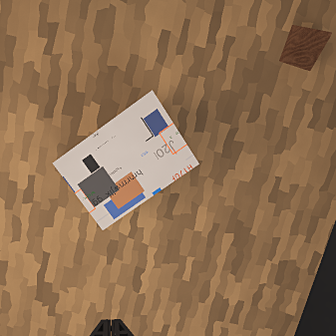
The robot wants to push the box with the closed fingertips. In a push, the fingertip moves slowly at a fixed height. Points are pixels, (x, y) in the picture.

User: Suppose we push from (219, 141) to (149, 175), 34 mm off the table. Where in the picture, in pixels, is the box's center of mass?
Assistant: (123, 161)

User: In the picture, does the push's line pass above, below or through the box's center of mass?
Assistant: Below it

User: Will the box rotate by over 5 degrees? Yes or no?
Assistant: Yes
